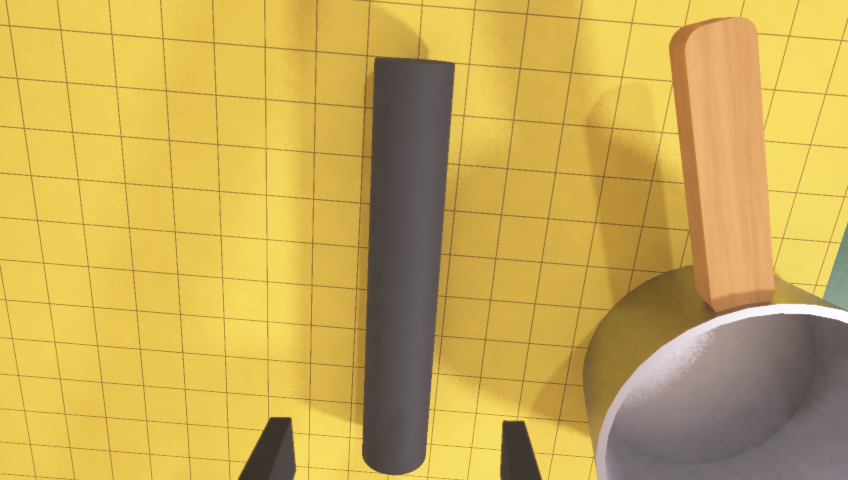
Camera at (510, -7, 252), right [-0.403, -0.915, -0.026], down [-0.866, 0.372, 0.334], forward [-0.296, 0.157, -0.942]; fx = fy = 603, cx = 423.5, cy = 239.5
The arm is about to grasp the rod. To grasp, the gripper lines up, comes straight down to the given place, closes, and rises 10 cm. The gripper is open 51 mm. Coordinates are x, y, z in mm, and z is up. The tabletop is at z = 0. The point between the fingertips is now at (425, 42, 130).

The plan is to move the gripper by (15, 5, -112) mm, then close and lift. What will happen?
It's held firmly, and lifts cleanly.

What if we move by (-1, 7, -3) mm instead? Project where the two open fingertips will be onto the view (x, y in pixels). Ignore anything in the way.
(276, 448) and (476, 451)

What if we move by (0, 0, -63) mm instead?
(335, 325) and (483, 327)

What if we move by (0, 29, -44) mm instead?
(247, 384) and (404, 386)

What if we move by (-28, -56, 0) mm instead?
(545, 458) and (755, 461)
